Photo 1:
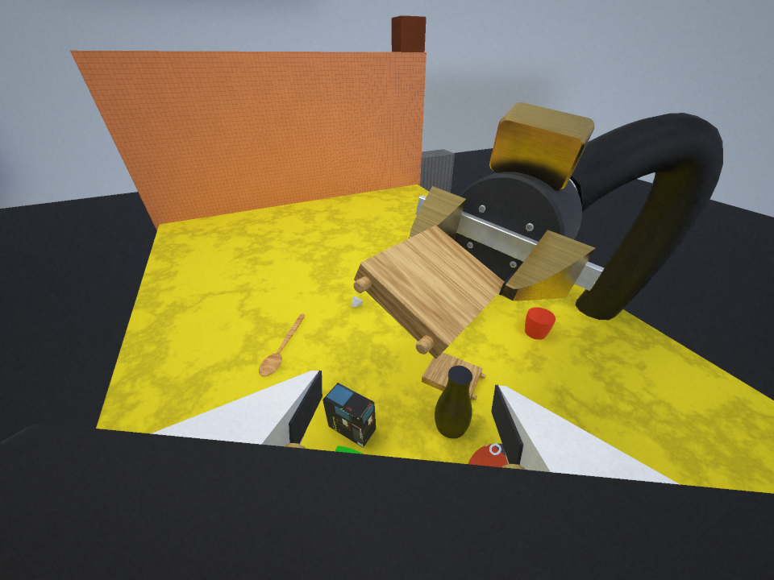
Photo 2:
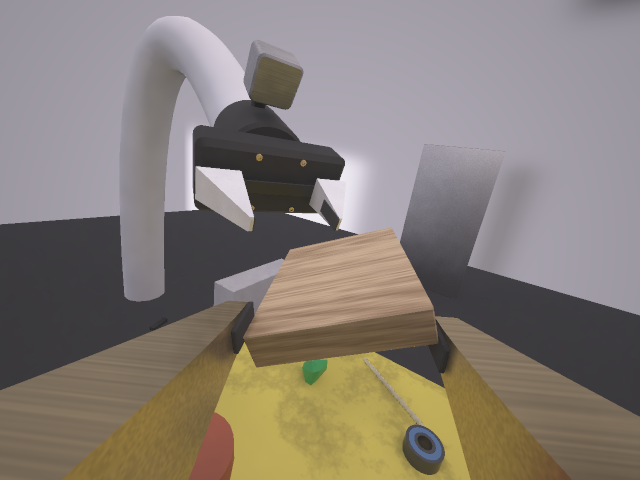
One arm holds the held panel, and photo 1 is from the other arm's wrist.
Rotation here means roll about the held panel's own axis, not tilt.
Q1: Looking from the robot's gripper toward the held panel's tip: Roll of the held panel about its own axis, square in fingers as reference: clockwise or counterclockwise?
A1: counterclockwise
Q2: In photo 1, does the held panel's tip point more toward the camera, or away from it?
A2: toward
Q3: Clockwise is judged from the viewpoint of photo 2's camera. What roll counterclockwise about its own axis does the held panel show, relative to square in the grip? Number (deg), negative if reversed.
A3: 16
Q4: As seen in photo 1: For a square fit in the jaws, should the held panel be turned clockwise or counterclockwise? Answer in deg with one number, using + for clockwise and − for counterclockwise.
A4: -16
